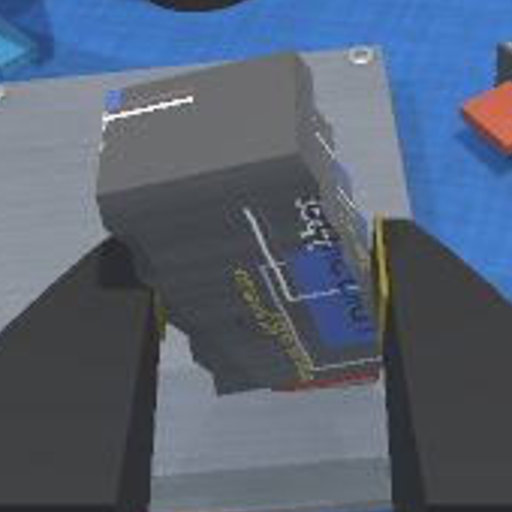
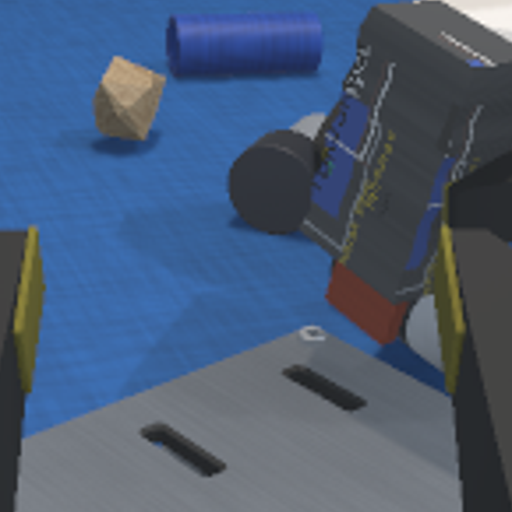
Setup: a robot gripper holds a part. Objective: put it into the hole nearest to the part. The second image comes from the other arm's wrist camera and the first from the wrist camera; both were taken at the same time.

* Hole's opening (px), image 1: (323, 374)
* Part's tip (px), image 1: (324, 375)
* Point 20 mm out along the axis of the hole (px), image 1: (316, 305)
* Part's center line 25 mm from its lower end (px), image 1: (283, 293)
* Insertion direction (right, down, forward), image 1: [0.10, 0.69, 0.71]
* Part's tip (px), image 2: (358, 320)
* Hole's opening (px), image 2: (323, 387)
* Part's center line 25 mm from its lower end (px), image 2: (393, 215)
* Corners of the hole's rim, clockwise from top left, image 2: (283, 372), (299, 365), (365, 402), (349, 410)
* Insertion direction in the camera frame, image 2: [-0.05, 0.92, 0.40]
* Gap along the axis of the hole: 12.4 mm
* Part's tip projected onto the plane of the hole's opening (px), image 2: (353, 373)
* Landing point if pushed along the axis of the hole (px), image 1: (329, 416)
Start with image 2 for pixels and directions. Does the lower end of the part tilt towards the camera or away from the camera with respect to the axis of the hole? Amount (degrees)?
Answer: 4 degrees away
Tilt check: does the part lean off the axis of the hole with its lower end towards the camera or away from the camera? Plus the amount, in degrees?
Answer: 4 degrees away
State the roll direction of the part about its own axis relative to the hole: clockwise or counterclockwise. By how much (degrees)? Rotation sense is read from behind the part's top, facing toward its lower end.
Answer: 2 degrees clockwise
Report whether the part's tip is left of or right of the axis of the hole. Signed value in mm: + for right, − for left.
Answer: 5.9
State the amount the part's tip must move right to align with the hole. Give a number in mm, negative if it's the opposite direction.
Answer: -5.9
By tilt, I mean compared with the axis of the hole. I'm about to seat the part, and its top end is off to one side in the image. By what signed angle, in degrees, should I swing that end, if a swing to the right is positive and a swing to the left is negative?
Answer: -11°
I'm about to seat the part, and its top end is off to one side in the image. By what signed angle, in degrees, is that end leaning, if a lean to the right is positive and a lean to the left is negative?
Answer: 11°
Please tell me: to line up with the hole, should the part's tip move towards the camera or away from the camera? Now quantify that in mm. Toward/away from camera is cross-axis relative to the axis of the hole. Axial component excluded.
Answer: 7.0 mm towards
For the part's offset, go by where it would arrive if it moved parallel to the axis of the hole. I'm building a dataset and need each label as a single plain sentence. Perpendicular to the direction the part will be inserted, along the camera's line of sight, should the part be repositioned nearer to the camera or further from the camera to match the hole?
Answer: It should be repositioned nearer to the camera.
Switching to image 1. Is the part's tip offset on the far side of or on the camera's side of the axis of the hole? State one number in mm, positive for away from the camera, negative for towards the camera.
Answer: -9.1
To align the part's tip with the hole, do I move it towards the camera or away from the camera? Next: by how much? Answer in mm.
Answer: 9.1 mm away
